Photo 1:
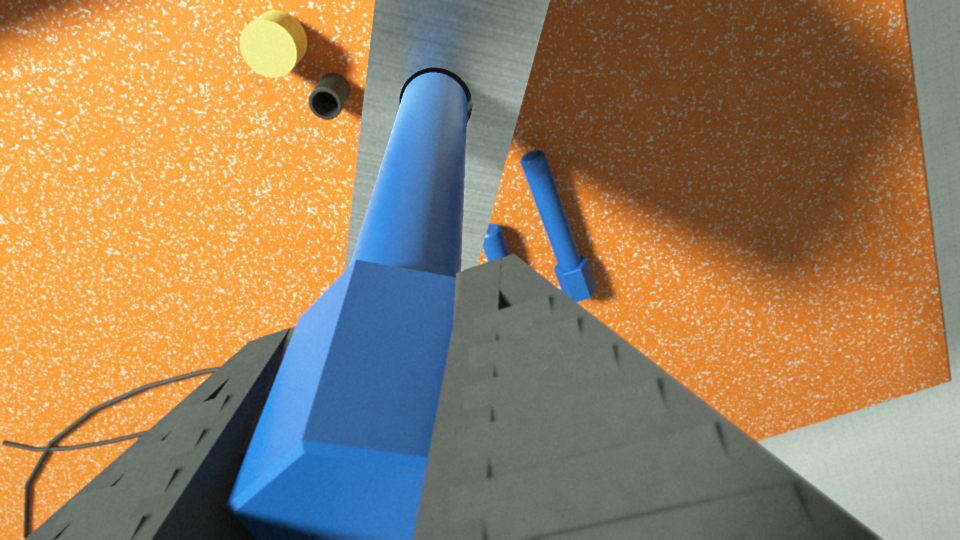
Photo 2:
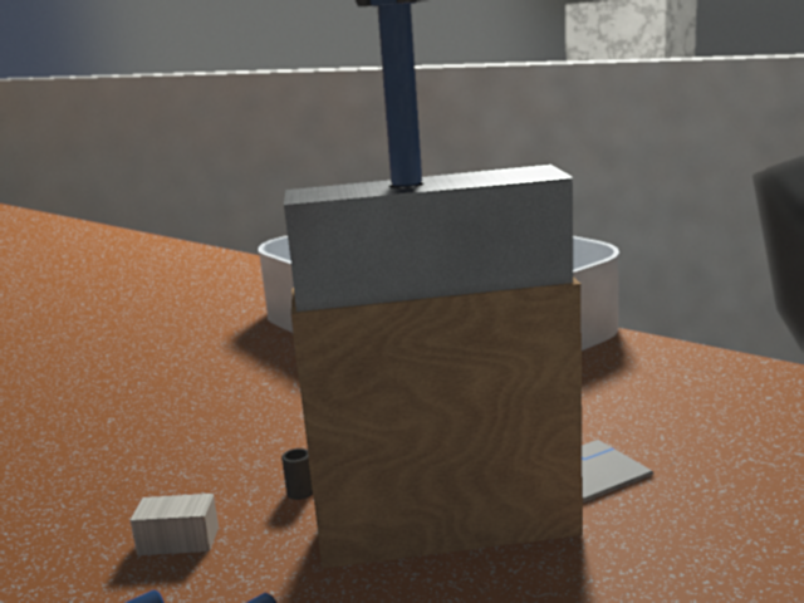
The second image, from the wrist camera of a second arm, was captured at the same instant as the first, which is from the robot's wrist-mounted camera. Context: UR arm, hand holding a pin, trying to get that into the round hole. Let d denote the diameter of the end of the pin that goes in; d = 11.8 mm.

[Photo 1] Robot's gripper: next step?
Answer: It's lined up and straight, so slide it straight in.
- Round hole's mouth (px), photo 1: [435, 104]
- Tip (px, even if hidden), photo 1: [435, 103]
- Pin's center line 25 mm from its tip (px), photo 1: [425, 161]
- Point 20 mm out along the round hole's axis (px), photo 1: [428, 149]
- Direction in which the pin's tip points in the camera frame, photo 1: [0.00, -0.57, 0.82]
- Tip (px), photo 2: [406, 184]
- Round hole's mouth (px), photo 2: [406, 185]
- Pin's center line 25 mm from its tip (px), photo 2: [401, 115]
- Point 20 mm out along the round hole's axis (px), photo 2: [402, 130]
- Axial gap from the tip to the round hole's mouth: 0 mm
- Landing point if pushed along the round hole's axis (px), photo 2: [406, 184]
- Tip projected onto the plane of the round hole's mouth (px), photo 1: [435, 103]
